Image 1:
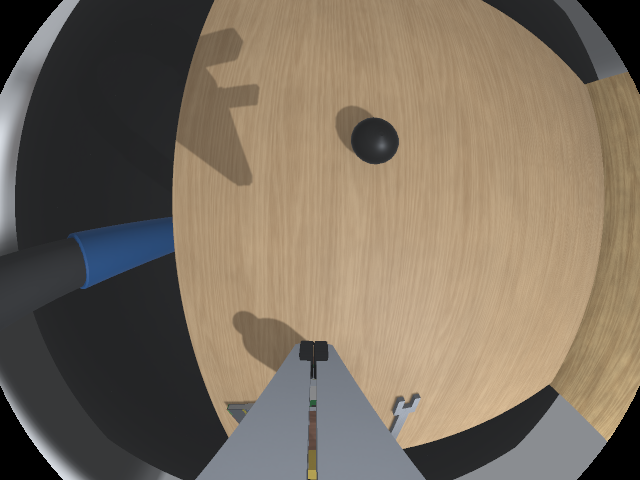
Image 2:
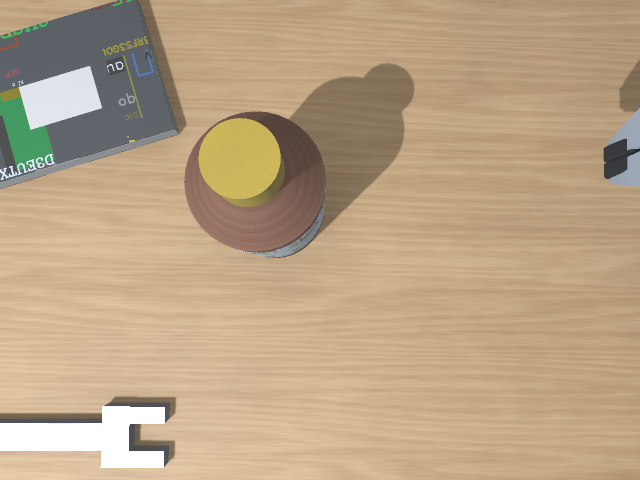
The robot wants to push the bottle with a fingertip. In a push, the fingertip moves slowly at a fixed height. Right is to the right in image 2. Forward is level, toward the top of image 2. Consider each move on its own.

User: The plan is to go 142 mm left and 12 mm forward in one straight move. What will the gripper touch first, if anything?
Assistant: The bottle

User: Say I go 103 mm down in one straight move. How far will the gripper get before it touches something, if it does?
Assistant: All the way

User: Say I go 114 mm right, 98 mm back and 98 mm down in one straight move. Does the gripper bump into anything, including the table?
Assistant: No
